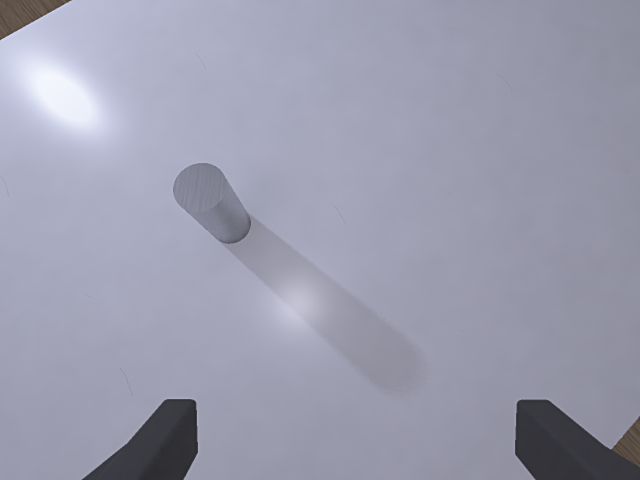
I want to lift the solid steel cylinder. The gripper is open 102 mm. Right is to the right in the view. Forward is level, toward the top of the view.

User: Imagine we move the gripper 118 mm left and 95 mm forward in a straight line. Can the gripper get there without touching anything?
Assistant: Yes.
